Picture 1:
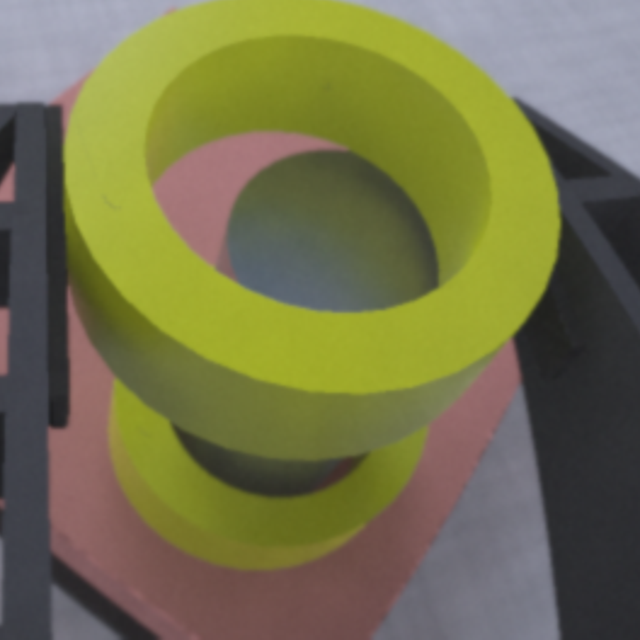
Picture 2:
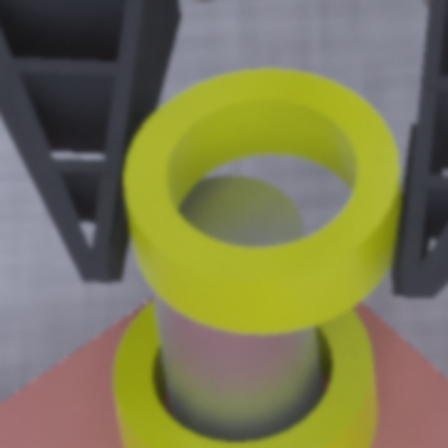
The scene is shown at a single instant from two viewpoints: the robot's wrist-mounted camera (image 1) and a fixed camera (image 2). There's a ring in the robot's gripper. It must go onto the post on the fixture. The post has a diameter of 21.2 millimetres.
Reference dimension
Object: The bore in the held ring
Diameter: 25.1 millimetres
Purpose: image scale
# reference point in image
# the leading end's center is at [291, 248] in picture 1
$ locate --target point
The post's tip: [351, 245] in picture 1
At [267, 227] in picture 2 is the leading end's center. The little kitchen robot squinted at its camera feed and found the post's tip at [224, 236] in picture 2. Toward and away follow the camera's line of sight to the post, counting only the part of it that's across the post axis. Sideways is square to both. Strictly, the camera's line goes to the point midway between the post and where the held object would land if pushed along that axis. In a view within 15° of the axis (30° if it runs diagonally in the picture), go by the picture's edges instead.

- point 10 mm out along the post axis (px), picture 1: [386, 168]

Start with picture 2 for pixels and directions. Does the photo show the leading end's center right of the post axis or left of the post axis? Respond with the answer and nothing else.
right

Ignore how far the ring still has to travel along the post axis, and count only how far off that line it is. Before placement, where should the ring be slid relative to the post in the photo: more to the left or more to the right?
It should be slid more to the left.
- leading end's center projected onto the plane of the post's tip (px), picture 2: [268, 233]
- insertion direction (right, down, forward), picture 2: [0.07, 0.67, 0.74]
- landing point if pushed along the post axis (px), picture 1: [287, 257]
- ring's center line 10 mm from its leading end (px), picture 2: [262, 179]
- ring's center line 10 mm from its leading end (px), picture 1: [319, 169]
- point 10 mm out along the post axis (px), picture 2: [218, 188]
